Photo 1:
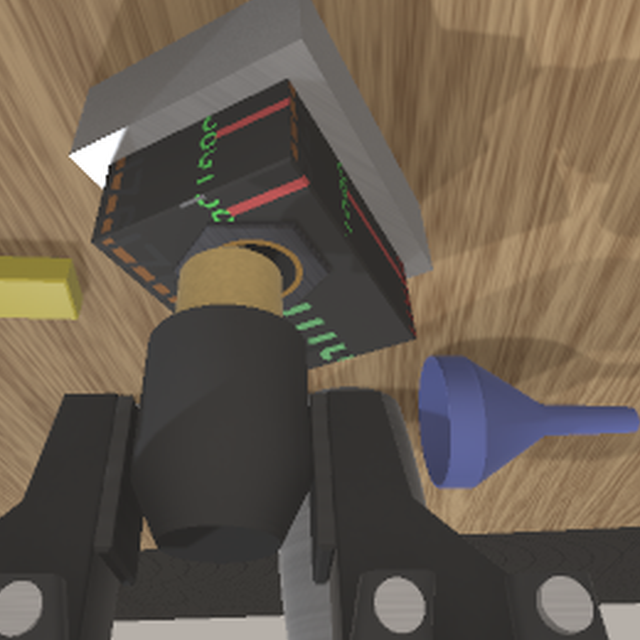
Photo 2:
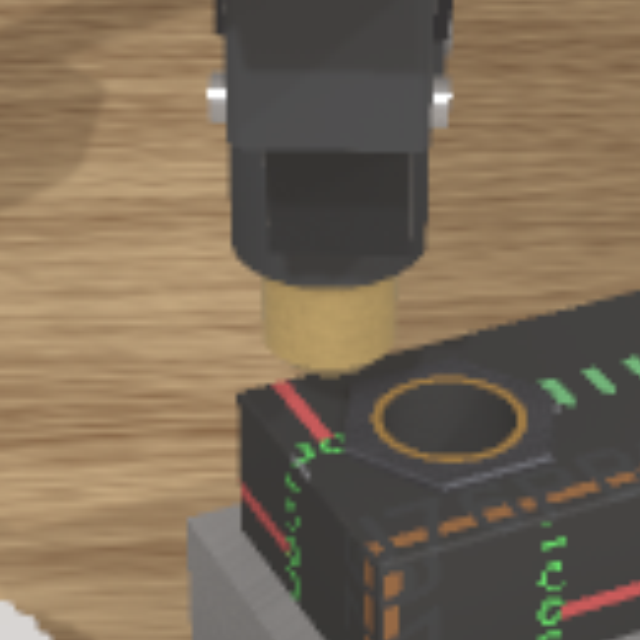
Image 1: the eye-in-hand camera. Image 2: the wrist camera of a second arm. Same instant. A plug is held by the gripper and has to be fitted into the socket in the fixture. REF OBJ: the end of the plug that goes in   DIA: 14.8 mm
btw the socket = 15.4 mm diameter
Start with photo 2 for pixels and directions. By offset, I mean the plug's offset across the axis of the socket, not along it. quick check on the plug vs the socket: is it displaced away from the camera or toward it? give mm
toward the camera, 2.0 mm
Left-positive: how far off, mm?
13.4 mm
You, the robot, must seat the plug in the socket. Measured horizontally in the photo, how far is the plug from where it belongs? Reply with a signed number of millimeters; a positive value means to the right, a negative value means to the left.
-13.4 mm
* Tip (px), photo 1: [231, 269]
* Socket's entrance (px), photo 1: [252, 273]
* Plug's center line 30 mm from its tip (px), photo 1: [222, 467]
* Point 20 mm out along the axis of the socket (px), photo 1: [250, 374]
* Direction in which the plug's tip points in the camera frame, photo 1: [0.00, -0.77, 0.63]
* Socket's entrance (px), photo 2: [449, 418]
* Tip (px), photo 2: [329, 350]
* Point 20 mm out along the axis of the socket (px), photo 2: [453, 264]
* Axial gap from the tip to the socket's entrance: 10.1 mm
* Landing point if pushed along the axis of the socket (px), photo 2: [330, 427]
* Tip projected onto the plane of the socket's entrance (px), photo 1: [233, 219]
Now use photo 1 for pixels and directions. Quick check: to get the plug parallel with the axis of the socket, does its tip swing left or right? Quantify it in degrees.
0 degrees
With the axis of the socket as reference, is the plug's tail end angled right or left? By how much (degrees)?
0 degrees
